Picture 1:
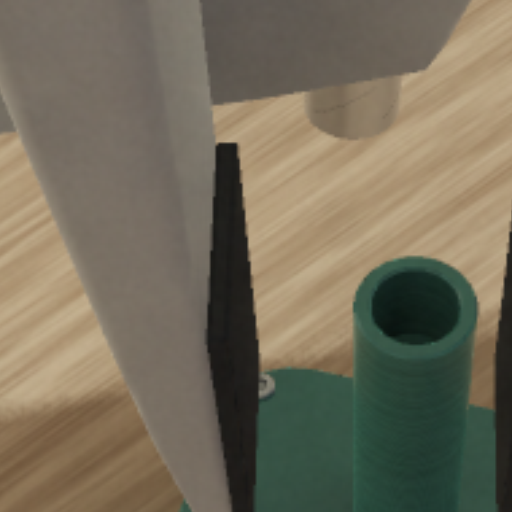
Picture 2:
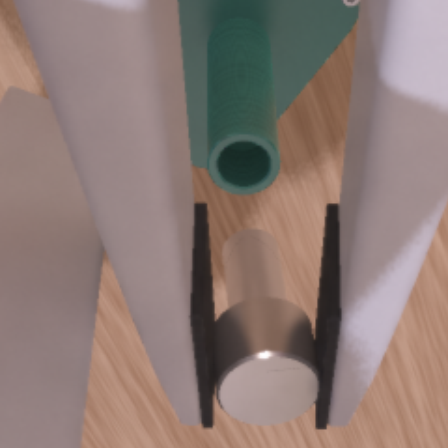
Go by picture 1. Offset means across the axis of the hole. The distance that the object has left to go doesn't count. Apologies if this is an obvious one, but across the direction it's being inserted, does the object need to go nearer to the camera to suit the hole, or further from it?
further
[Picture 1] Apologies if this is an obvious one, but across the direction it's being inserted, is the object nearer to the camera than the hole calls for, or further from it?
nearer
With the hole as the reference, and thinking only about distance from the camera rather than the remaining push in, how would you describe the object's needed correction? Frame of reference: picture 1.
Further from the camera
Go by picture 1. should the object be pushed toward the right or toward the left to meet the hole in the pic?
toward the right
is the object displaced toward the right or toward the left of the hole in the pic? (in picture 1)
toward the left
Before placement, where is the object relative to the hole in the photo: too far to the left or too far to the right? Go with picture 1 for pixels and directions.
It's too far to the left.
